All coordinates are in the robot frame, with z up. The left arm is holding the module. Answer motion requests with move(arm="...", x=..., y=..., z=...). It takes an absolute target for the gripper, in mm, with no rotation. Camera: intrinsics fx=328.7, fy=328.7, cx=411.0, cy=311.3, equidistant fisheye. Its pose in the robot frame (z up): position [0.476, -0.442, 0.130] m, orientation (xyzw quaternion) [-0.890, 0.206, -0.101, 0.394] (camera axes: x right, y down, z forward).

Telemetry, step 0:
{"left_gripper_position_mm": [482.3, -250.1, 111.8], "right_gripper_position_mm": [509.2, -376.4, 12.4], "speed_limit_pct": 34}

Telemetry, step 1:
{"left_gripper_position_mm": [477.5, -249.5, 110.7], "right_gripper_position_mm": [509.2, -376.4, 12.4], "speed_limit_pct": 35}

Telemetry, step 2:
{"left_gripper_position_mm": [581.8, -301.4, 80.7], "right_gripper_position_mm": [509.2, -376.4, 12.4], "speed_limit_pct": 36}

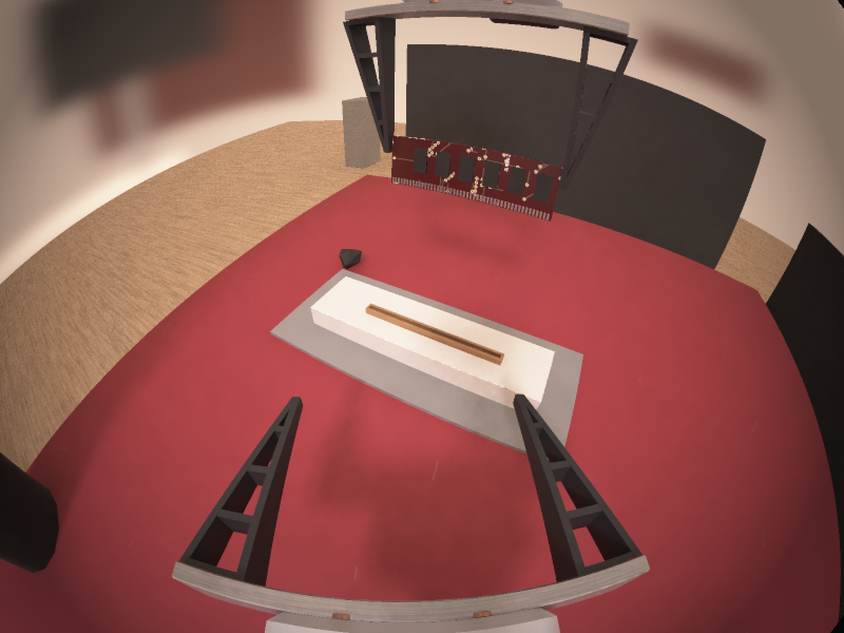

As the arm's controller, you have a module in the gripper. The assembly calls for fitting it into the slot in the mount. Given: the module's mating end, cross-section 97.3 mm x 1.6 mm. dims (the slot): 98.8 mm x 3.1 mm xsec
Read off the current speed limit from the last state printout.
36%
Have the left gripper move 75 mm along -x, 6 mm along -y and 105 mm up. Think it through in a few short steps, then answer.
Now at [581.8, -301.4, 80.7]
Move by [-75.0, -6.0, 105.0]
x: 581.8 - 75.0 = 506.8
y: -301.4 - 6.0 = -307.4
z: 80.7 + 105.0 = 185.7
=> move(arm="left", x=506.8, y=-307.4, z=185.7)
